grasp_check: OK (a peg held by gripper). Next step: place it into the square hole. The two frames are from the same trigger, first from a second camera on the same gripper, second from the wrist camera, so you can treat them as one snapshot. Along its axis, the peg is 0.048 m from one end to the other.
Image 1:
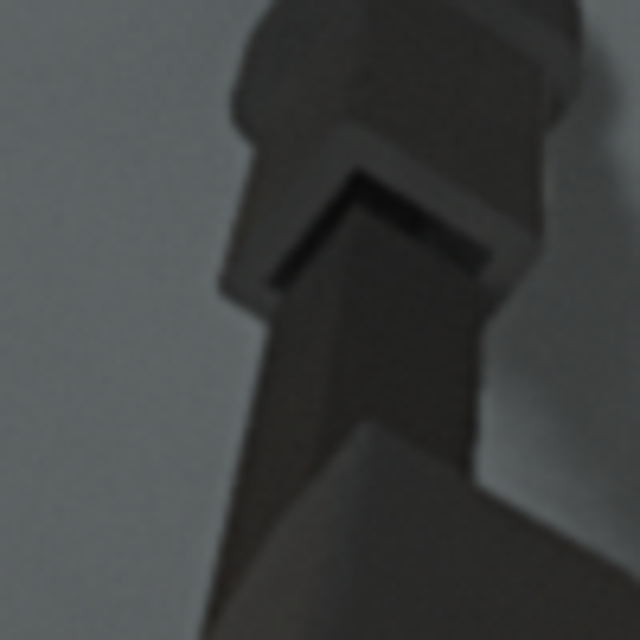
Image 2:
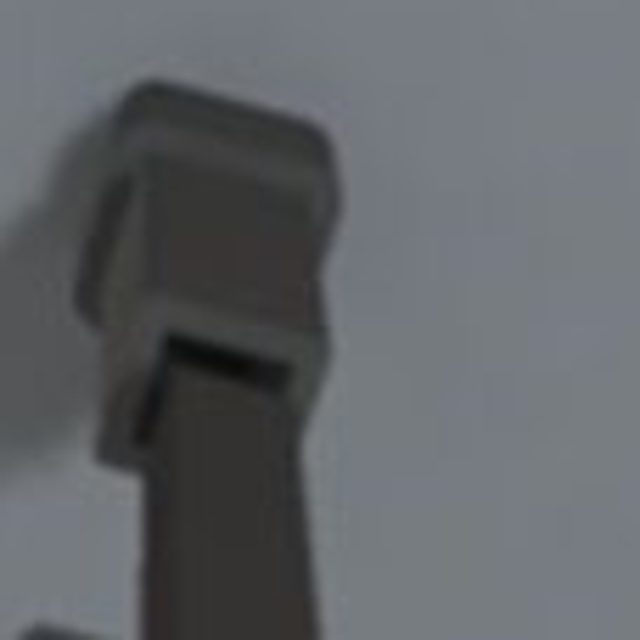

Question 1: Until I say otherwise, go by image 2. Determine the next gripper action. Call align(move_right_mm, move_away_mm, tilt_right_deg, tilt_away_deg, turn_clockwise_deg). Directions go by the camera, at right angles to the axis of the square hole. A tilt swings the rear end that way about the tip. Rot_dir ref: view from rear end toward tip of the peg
align(-0.3, -0.1, 0, 0, 0)
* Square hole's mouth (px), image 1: [379, 269]
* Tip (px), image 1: [378, 297]
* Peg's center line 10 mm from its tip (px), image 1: [364, 397]
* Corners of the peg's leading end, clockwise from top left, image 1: [357, 201], [487, 282], [399, 389], [270, 310]
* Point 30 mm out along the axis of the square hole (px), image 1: [330, 605]
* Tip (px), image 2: [218, 434]
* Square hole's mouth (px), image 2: [212, 405]
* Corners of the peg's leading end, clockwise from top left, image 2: [175, 363], [296, 396], [259, 504], [140, 471]
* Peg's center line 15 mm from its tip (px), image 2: [224, 571]
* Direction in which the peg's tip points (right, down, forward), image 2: [0.06, -0.30, 0.95]
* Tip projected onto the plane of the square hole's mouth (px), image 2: [216, 406]
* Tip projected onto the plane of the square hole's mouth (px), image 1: [383, 265]
